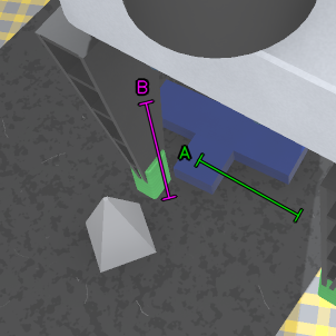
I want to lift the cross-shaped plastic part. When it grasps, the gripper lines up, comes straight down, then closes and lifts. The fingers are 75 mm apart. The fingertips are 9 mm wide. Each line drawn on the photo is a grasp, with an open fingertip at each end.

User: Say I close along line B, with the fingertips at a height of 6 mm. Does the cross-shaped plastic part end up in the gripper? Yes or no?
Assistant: No
